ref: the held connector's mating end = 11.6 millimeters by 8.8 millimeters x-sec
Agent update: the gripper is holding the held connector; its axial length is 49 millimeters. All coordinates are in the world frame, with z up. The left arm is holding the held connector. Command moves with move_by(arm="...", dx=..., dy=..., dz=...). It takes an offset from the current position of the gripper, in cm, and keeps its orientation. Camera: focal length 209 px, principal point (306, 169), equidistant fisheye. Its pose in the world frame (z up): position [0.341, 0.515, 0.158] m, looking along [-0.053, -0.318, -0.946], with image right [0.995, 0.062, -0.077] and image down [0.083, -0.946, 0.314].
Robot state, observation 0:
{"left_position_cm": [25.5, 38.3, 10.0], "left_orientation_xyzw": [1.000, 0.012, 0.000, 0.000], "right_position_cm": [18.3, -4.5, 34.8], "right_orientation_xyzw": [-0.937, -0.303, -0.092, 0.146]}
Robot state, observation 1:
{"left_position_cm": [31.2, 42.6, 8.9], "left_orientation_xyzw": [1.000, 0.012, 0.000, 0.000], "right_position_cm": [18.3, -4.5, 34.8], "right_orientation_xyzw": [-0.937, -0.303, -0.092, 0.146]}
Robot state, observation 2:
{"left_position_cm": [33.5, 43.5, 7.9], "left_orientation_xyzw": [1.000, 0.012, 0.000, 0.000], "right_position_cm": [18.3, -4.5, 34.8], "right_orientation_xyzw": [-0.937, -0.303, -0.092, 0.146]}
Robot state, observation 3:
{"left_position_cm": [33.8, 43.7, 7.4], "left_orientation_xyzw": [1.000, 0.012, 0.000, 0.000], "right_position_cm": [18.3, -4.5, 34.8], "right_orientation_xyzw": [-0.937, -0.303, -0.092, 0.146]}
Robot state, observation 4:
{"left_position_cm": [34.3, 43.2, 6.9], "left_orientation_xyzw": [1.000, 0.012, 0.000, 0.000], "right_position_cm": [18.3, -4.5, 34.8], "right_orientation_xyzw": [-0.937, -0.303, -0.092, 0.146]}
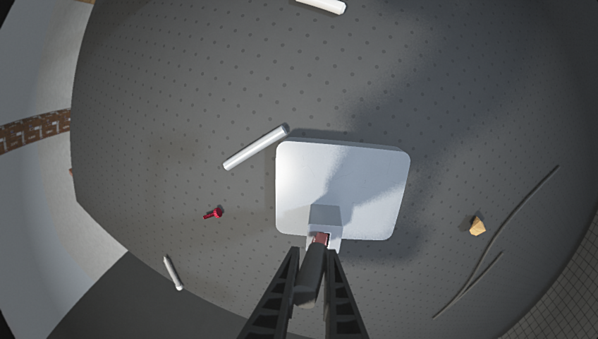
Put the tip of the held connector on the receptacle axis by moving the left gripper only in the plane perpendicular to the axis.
move_by(arm="left", dx=0.2, dy=-0.2, dz=0.0)
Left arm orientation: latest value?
[1.000, 0.012, 0.000, 0.000]
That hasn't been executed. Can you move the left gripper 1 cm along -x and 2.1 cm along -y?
move_by(arm="left", dx=-1.0, dy=-2.1, dz=0.0)
